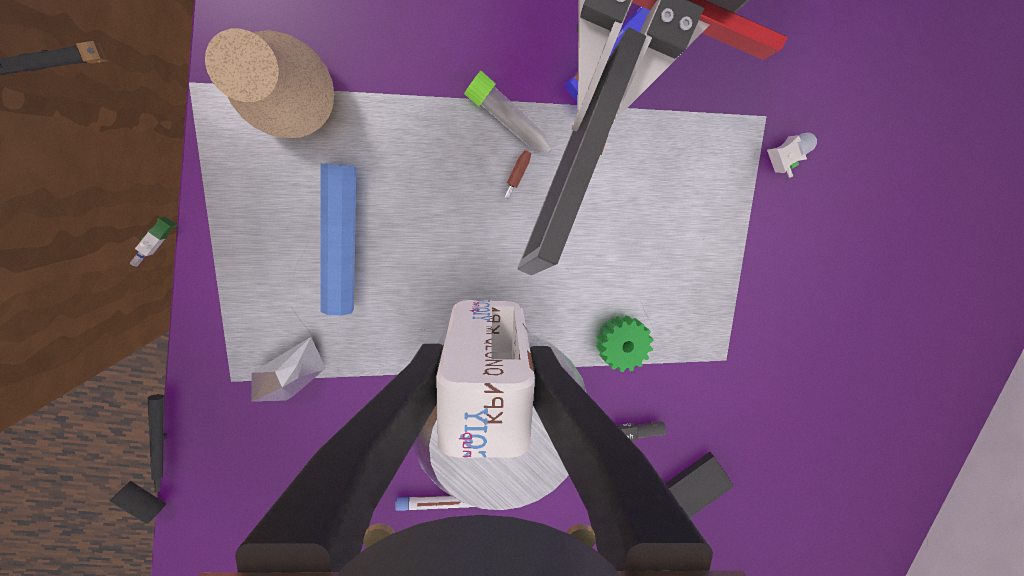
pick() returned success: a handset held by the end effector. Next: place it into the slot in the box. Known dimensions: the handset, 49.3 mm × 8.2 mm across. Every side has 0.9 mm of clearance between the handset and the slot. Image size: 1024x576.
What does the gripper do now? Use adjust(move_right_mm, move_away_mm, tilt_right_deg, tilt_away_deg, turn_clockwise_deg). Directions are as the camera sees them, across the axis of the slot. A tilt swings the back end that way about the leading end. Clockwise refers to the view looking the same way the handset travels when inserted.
adjust(-11.1, -19.5, -18, -25, 1)
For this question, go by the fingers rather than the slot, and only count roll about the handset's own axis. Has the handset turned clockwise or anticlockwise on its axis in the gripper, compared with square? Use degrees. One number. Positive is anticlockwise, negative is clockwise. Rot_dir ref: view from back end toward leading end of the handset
4
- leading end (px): (534, 267)
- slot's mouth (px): (504, 329)
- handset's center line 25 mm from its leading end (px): (555, 215)
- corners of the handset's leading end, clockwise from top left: (518, 270), (538, 258), (555, 265), (531, 275)
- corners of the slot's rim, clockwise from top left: (491, 306), (513, 306), (520, 359), (491, 359)
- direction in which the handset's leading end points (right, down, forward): [-0.37, 0.92, -0.10]
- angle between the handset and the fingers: 17°
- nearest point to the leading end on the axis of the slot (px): (506, 280)
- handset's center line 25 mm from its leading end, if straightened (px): (538, 209)
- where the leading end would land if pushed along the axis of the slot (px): (531, 312)
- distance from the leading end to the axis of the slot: 22.4 mm
